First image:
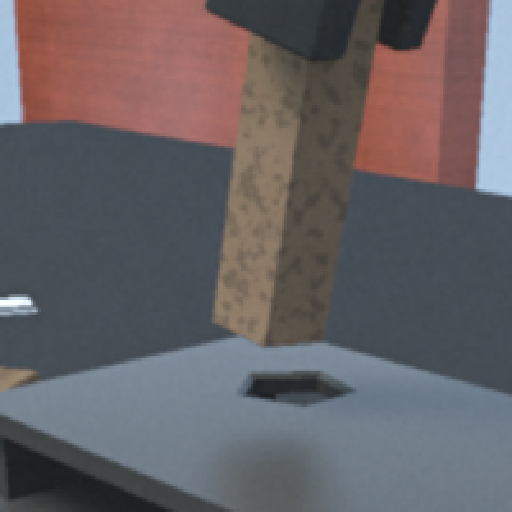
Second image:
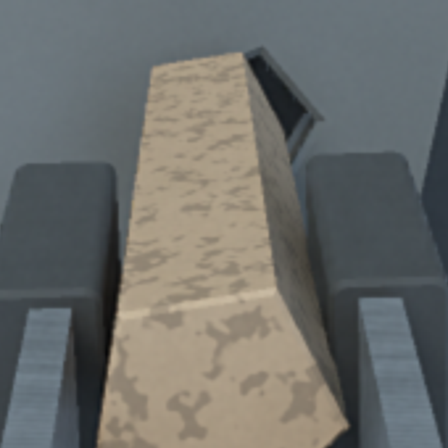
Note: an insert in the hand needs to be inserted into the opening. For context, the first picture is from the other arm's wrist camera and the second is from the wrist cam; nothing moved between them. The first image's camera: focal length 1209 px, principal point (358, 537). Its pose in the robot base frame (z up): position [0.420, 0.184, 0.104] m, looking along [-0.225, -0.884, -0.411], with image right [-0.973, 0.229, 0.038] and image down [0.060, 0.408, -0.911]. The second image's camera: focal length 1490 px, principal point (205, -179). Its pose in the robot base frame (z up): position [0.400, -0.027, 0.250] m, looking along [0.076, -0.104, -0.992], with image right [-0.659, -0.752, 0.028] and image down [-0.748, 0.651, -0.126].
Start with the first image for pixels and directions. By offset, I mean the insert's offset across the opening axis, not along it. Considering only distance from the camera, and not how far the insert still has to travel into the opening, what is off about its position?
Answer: It is too close to the camera
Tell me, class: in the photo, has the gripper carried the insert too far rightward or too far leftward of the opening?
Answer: It has carried it too far leftward.
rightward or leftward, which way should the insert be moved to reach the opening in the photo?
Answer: rightward
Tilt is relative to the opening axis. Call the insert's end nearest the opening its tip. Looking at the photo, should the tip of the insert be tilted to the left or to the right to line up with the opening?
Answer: To the right.
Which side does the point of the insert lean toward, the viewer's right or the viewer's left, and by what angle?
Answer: The viewer's left, 8°
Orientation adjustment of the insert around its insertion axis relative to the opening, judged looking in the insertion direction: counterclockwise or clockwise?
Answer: counterclockwise
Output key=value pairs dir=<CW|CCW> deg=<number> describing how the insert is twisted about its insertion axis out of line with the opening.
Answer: dir=CW deg=13
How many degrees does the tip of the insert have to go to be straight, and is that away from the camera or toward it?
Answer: 6°, toward the camera
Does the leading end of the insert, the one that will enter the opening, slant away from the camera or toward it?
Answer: away
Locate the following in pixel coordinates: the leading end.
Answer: (269, 327)
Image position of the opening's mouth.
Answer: (293, 386)
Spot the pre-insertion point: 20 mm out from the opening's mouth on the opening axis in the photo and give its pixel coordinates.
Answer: (295, 277)
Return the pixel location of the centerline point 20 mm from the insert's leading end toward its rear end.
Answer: (286, 215)
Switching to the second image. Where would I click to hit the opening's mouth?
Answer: (243, 128)
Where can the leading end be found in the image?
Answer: (207, 119)
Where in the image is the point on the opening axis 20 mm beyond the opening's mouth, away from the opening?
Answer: (251, 140)
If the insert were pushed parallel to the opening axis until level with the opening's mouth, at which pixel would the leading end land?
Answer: (204, 113)
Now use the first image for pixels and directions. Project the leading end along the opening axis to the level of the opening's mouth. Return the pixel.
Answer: (268, 392)
